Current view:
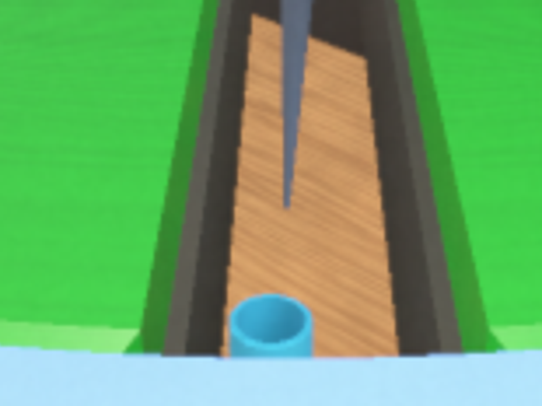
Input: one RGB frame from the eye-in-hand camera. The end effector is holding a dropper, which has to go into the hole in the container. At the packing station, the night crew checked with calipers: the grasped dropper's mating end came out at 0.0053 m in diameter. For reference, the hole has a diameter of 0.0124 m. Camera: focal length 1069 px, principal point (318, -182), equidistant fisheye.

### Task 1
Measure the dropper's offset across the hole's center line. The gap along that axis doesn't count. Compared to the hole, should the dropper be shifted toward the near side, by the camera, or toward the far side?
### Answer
Toward the near side, 2.3 mm.
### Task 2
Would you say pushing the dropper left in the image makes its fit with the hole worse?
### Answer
No
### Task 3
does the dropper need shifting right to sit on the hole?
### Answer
no
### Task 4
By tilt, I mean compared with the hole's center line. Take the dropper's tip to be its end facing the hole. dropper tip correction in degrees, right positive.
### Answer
2
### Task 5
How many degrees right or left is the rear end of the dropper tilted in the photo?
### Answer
2° right.
